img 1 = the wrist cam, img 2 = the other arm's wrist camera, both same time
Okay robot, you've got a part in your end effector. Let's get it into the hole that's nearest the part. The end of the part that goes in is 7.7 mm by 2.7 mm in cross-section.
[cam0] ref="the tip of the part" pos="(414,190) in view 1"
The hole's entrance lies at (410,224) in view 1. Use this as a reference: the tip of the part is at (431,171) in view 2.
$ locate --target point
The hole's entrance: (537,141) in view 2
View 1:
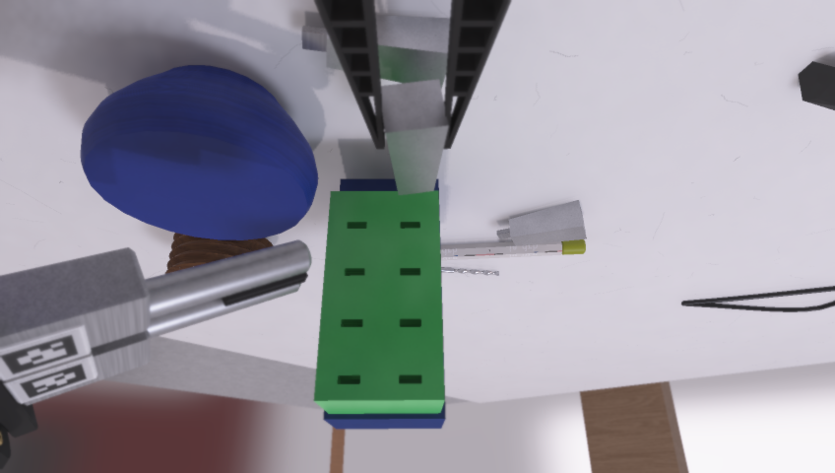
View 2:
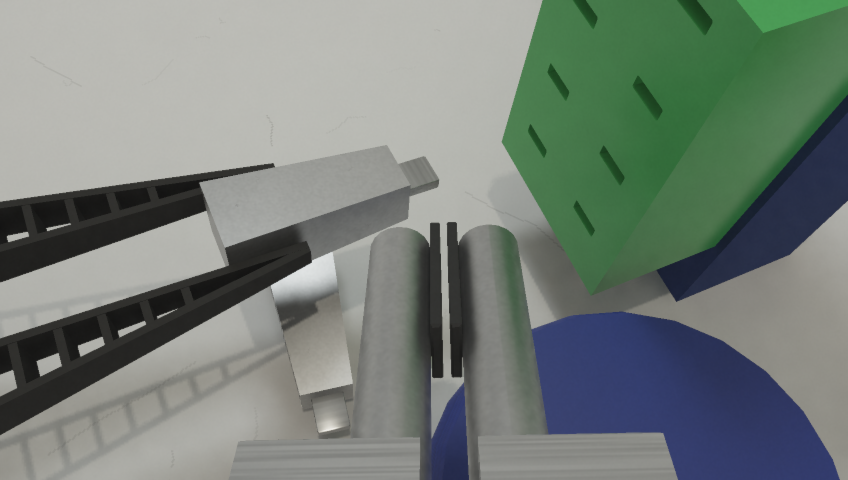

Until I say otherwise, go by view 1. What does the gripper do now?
Swing the part's back end 2.2° farther from the camera, pivoting on its tip. Turn it 7.8° clockwise, as seen from its back end. Shift the part 1.6 mm left and 0.7 mm closer to the camera. Then guide it straight in.

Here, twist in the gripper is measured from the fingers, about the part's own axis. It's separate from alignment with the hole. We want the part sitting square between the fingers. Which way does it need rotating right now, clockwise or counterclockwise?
It needs rotating clockwise, by 7.8°.
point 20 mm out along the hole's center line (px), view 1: (409,200)
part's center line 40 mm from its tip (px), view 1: (413,124)
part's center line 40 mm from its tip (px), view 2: (258,226)
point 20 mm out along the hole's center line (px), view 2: (458,167)
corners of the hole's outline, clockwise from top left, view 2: (530,123), (547,150), (544,158), (527,131)
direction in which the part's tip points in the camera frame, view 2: [0.90, -0.31, 0.29]
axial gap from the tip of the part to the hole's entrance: 25.8 mm
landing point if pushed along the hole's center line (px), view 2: (533,137)
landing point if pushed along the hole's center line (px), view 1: (414,223)
